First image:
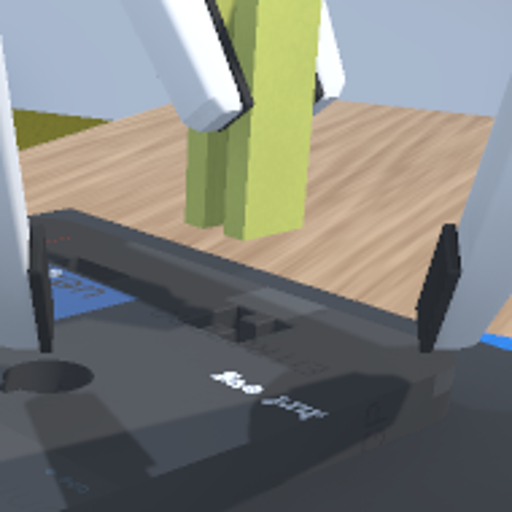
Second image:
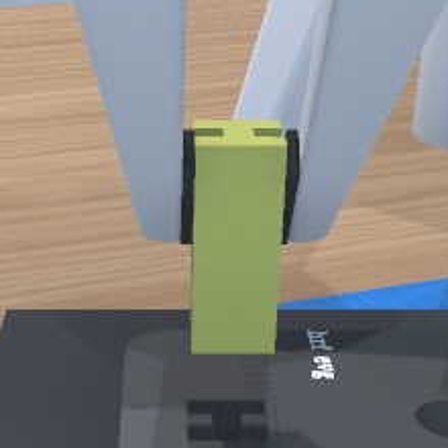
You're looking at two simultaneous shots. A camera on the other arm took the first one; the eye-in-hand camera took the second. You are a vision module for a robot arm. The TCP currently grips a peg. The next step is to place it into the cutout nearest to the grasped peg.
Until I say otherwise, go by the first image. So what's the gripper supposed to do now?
It's lined up and straight, so push it straight in.
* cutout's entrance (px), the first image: [237, 323]
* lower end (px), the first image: [243, 225]
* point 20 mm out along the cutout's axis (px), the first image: [246, 180]
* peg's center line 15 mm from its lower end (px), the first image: [250, 111]
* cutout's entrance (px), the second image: [227, 418]
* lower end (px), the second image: [230, 335]
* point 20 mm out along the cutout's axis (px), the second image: [232, 296]
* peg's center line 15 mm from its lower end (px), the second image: [234, 236]
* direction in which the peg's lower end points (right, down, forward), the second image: [0.00, 0.84, 0.54]
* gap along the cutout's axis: 1.40 cm
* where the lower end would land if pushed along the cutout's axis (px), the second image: [227, 418]
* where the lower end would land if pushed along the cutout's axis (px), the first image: [237, 323]
